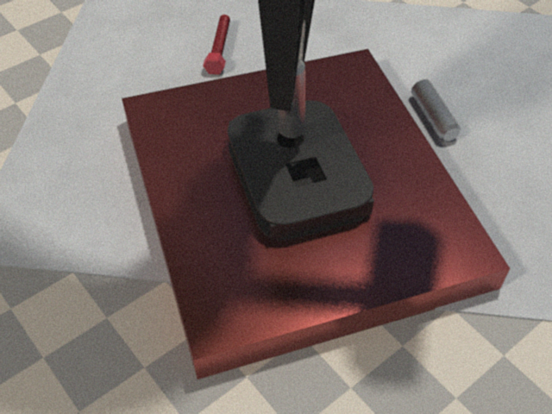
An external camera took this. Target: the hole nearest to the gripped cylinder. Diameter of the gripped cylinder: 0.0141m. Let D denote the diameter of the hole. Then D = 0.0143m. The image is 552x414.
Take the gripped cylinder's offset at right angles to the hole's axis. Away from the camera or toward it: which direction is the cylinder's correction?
Away from the camera.
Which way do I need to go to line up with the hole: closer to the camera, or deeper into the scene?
Deeper into the scene.
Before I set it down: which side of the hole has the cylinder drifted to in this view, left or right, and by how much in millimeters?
Right, 1.1 millimeters
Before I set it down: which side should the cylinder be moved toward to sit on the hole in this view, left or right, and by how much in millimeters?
Left, 1.1 millimeters
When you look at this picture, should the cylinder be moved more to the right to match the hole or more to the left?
left
